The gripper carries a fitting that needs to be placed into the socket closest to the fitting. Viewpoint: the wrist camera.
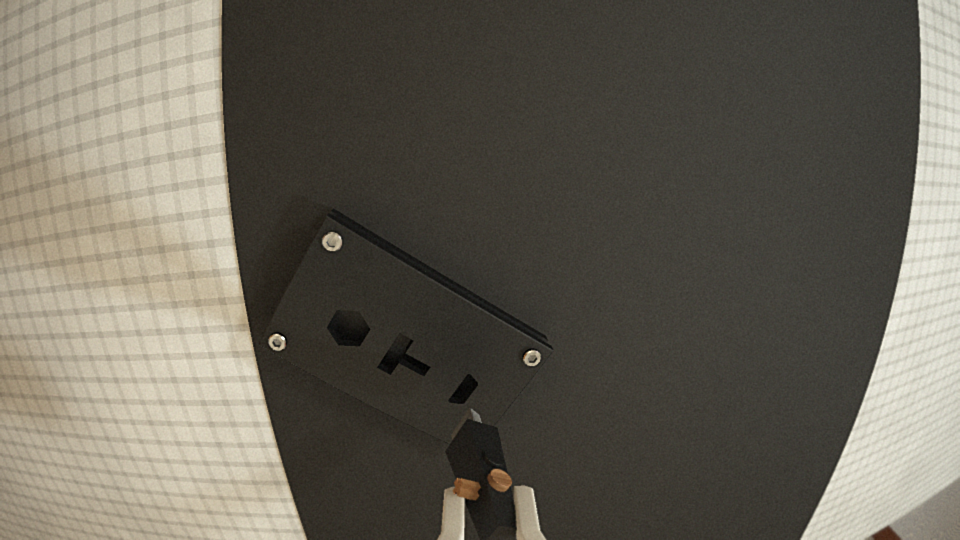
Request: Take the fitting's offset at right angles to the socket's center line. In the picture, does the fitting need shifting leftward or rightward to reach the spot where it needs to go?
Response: It needs shifting rightward.
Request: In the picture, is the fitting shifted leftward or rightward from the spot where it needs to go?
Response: It's shifted leftward.
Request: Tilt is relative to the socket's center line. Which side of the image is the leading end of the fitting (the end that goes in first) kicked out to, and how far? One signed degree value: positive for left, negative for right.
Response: 5°
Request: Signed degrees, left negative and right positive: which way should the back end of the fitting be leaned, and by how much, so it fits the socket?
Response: -5°
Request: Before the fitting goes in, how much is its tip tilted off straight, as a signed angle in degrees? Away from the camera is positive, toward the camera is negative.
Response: -5°
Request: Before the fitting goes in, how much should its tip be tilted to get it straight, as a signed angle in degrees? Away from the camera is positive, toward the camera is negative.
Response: +5°
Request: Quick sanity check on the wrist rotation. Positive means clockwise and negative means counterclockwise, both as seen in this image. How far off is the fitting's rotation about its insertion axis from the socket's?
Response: -5°
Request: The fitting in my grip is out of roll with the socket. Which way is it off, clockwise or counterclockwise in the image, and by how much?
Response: Counterclockwise, by 5°.
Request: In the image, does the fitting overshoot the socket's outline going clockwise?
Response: No.
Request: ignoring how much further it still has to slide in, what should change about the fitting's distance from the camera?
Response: make it closer
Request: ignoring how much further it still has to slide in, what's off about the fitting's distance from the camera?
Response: it's too far
